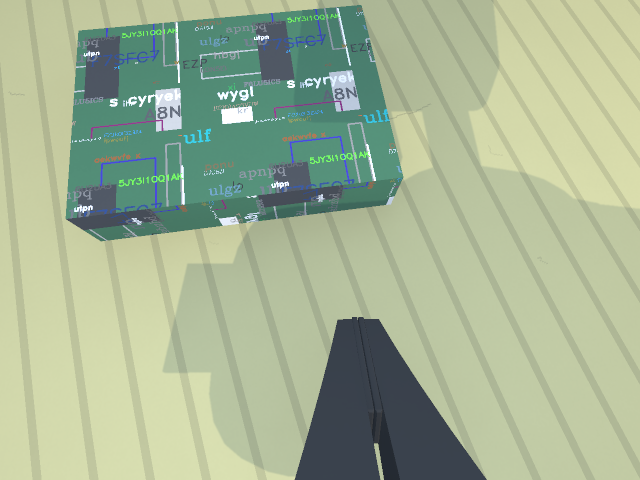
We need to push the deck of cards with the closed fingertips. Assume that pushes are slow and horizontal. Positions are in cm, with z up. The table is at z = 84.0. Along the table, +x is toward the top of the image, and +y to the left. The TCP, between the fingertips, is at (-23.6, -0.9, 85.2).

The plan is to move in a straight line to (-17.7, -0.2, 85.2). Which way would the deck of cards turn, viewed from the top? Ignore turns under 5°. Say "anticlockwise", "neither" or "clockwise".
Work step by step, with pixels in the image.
The push goes from (356, 331) to (327, 131).
In the image, it goes mostly up.
The center of mass is at (236, 118). Projected to the push's height, it's at (234, 112).
The push's line passes right of the center of mass.
Pushing up, right of the center of mass, turns it counterclockwise.
Answer: anticlockwise

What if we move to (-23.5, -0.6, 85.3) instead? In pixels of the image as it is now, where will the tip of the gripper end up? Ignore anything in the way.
(347, 324)

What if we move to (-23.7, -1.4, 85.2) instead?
(377, 333)

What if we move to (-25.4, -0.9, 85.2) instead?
(359, 408)

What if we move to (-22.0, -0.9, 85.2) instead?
(354, 269)

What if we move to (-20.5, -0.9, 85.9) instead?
(356, 205)
